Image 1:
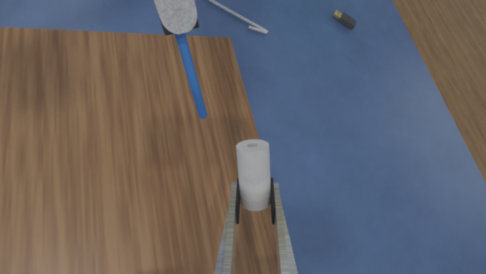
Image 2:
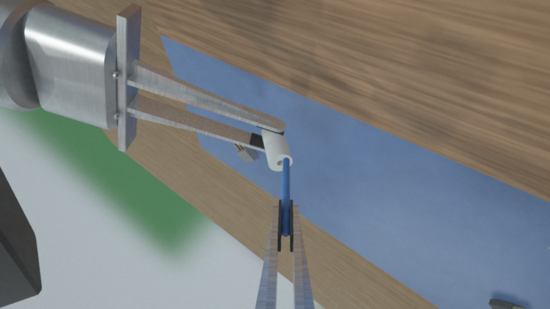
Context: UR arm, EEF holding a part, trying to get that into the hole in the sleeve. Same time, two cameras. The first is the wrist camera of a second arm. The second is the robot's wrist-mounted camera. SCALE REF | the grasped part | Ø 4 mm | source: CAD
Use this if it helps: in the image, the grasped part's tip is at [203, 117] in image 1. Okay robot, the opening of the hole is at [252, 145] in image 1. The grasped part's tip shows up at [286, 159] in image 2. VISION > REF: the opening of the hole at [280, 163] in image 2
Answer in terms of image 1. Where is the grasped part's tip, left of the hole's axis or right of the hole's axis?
left

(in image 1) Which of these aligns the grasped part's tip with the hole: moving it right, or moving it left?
right

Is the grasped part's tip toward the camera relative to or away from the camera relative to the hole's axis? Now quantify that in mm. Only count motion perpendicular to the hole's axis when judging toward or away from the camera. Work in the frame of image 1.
toward, 5 mm

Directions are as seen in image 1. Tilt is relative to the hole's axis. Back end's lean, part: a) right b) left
b

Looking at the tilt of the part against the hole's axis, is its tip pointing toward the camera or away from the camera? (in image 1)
away

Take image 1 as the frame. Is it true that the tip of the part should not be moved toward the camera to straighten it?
No

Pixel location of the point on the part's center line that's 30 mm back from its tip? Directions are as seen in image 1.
[185, 52]

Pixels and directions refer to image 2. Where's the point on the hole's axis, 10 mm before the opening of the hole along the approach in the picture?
[283, 174]

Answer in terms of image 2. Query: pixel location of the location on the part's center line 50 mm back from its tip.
[285, 225]

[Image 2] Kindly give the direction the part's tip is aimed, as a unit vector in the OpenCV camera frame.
[0.03, -0.59, 0.80]

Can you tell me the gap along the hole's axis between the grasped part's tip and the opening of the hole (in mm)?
18 mm

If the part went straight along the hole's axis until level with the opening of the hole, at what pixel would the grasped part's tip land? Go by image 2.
[280, 138]

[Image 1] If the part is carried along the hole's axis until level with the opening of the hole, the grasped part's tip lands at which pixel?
[208, 153]
